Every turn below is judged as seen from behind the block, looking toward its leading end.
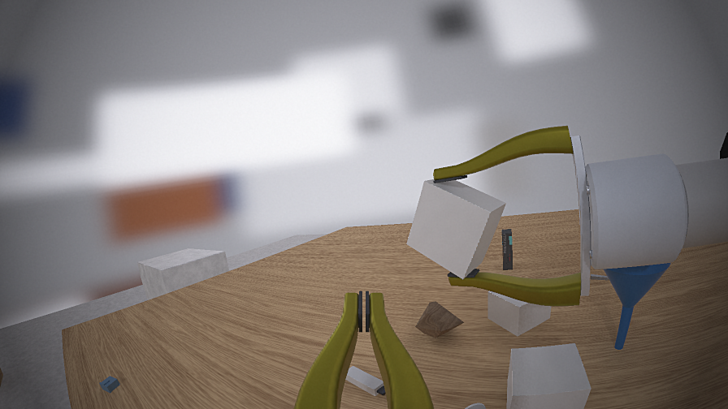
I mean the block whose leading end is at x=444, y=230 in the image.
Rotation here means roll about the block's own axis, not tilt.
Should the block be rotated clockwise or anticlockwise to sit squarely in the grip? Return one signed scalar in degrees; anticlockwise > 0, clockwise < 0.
-29

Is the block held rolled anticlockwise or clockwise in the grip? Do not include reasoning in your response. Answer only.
anticlockwise
